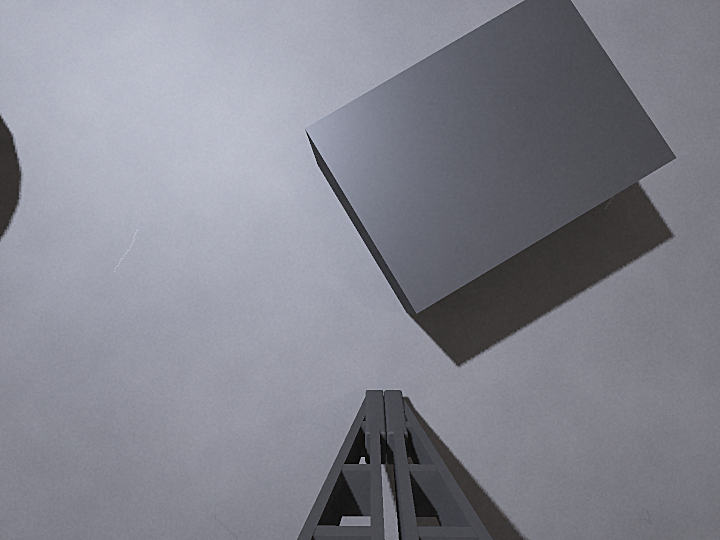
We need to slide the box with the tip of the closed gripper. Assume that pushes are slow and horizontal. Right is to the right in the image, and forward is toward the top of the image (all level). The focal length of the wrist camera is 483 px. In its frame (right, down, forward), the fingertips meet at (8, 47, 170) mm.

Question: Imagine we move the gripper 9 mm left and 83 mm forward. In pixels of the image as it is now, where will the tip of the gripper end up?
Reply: (358, 173)

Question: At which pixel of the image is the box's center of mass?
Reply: (475, 161)

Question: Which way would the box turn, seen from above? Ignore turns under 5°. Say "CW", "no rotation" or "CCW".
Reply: CW
